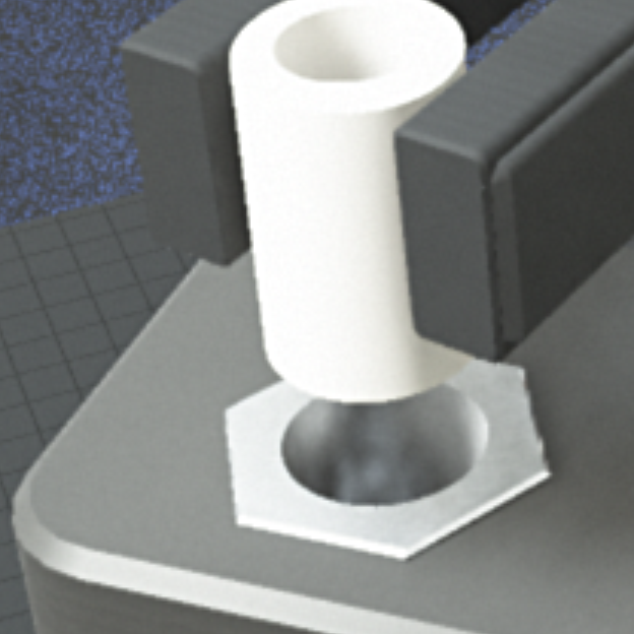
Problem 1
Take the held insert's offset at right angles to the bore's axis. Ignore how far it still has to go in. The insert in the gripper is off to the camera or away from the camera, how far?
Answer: To the camera, 5.4 mm.

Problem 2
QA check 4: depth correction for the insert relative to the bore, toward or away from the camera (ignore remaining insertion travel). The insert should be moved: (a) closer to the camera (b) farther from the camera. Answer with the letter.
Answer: b

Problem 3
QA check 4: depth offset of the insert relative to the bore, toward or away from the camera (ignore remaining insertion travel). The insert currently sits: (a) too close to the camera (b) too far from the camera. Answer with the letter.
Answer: a
